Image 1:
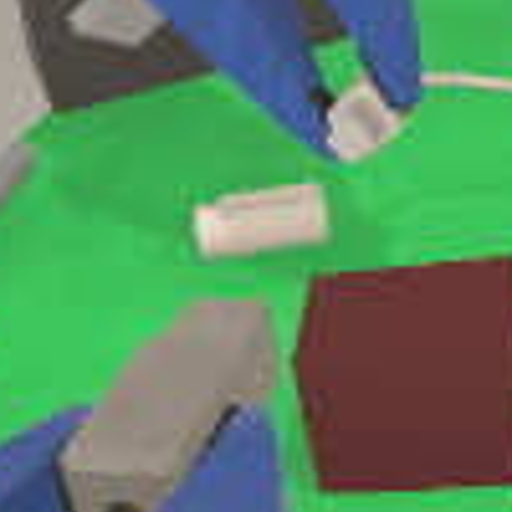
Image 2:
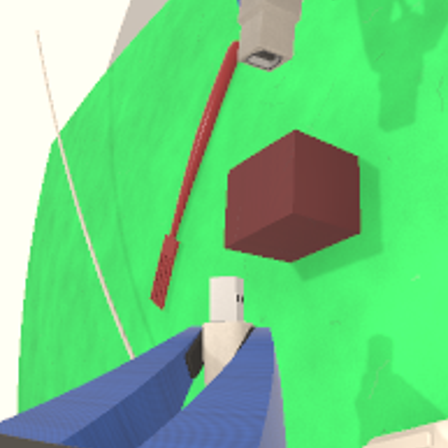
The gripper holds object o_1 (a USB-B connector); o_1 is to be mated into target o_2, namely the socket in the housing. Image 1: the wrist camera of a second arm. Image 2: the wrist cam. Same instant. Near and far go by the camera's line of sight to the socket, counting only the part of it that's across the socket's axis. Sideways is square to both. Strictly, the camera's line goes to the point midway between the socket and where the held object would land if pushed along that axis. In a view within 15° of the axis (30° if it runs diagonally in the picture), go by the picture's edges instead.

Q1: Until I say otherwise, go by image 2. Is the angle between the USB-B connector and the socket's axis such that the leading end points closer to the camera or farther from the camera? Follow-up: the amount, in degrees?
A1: 0 deg
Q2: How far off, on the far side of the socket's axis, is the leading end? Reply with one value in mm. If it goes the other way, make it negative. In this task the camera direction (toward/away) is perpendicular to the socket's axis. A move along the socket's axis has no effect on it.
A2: -2
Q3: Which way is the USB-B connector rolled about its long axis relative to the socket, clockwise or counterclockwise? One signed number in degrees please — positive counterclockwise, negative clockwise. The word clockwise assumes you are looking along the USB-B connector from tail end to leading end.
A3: -38
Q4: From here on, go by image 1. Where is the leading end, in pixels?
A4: (348,141)
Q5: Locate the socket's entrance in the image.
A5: (235,339)
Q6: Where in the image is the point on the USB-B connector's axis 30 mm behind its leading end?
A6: (380,99)
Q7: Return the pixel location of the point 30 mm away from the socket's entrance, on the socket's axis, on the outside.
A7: (289,255)
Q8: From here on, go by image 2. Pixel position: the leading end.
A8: (227,278)
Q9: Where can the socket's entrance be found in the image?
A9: (264,59)
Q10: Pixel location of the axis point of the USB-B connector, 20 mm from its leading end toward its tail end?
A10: (229,352)
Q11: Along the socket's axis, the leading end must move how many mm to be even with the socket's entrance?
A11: 67 mm
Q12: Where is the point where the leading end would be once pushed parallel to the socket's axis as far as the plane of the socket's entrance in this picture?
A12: (240,55)
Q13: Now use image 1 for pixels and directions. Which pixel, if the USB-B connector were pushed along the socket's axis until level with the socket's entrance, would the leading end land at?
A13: (243,290)
